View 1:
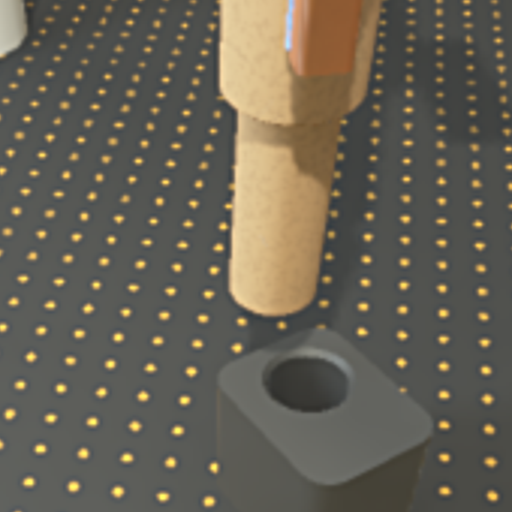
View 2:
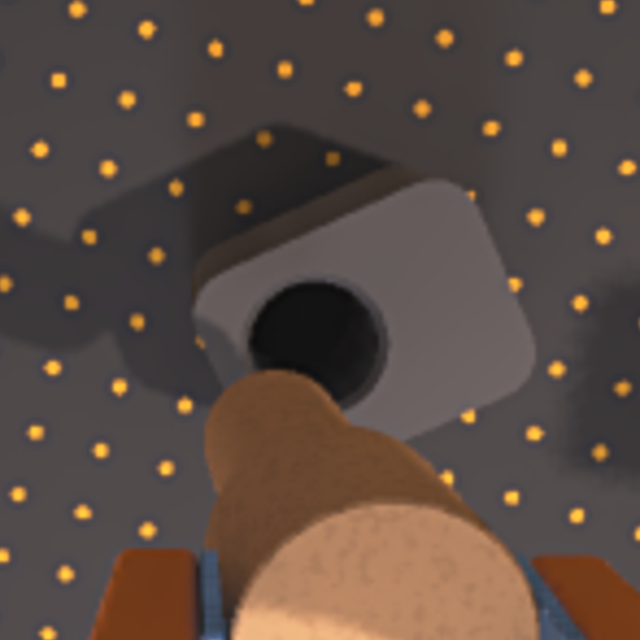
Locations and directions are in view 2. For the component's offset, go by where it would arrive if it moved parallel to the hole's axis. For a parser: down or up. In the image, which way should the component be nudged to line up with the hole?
up

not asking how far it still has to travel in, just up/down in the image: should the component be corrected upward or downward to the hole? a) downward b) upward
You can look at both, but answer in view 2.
b

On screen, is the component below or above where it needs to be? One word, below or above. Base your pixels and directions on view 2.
below

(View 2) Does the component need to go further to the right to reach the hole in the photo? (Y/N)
Y

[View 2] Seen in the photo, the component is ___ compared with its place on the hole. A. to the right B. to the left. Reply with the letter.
B

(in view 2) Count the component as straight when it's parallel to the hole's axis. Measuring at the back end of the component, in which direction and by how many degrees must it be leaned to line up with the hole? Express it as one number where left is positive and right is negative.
+4°
